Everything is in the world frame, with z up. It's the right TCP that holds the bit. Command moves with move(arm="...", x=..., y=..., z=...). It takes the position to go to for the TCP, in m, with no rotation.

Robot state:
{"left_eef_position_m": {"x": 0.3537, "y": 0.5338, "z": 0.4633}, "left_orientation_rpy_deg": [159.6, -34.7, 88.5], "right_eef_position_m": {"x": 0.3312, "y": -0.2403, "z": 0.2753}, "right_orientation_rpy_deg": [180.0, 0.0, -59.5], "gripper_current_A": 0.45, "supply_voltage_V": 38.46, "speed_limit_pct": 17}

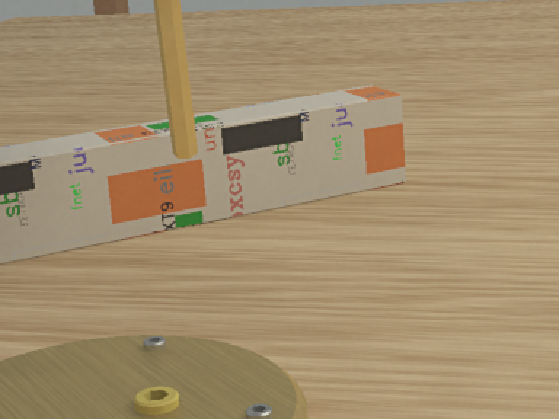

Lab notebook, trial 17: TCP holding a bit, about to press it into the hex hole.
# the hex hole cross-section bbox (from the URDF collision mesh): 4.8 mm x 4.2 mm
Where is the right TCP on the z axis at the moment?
0.2753
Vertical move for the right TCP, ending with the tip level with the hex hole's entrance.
move(arm="right", x=0.3312, y=-0.2403, z=0.2321)
